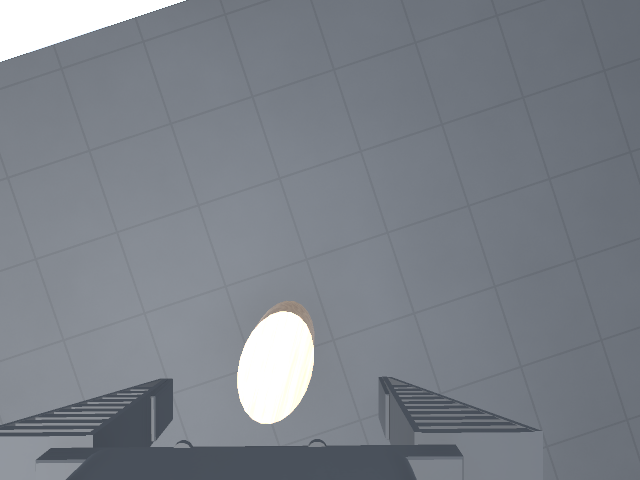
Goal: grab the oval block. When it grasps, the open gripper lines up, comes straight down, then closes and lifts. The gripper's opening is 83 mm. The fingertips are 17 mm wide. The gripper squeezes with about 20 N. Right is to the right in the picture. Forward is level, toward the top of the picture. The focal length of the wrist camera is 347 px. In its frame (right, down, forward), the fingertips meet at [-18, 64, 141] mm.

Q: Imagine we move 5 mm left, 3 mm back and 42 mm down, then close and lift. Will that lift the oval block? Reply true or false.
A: true

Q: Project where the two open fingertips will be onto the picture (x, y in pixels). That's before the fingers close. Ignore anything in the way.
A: [196, 368] and [354, 366]

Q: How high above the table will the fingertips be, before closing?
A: 16 mm

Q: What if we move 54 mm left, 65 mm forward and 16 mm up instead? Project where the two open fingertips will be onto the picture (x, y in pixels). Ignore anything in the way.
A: [0, 239] and [234, 238]

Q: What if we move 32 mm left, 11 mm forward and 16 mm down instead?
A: [116, 357] and [301, 355]

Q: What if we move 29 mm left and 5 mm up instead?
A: [94, 405] and [307, 403]

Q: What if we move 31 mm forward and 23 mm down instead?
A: [193, 310] and [369, 309]

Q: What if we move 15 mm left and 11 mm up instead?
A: [120, 411] and [342, 410]

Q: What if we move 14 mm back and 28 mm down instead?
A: [197, 399] and [368, 397]

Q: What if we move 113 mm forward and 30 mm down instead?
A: [197, 138] and [368, 137]
